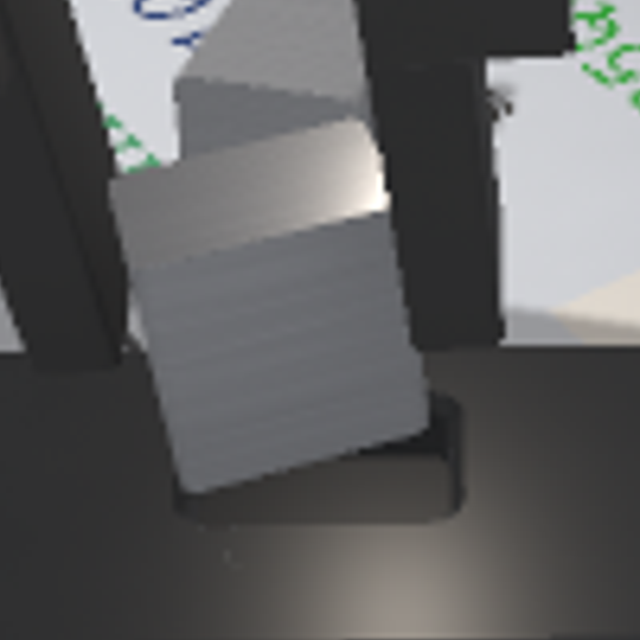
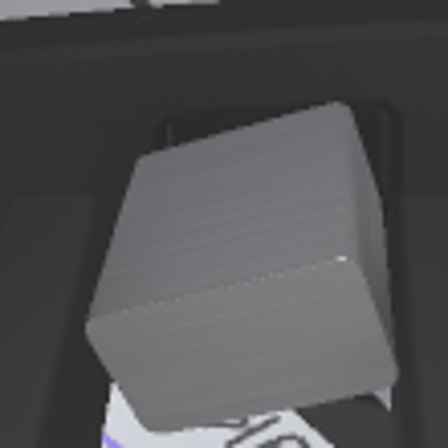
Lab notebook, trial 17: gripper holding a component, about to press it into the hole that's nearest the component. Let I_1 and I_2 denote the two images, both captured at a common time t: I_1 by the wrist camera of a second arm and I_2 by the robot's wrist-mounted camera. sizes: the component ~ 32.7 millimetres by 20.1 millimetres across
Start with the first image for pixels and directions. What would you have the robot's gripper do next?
Tilt the component's rear end 5° to the right, pivoting on its leading end. Turn it 15° clockwise, as seen from its rear end. Move the component 3 mm to the right and 3 mm toward the viewer. Then guide it straight in.
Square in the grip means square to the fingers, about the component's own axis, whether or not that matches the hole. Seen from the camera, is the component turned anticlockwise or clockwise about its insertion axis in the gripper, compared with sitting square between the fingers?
Anticlockwise
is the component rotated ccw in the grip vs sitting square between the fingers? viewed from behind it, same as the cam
yes
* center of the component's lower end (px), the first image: (293, 412)
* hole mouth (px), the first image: (321, 456)
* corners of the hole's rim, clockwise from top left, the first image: (200, 404), (448, 400), (450, 511), (184, 515)
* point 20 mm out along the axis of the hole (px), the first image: (313, 339)
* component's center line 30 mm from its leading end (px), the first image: (258, 231)
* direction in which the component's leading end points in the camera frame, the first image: [0.09, 0.79, 0.60]
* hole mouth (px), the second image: (280, 178)
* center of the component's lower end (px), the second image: (259, 187)
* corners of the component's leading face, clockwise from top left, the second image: (130, 159), (347, 98), (384, 214), (181, 265)
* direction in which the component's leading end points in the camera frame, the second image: [0.01, -0.51, 0.86]
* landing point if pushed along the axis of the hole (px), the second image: (257, 167)
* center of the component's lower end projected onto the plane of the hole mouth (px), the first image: (296, 445)
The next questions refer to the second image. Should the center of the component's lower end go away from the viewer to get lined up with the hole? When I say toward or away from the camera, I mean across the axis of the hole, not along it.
yes
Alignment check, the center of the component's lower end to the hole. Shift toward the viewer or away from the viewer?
away
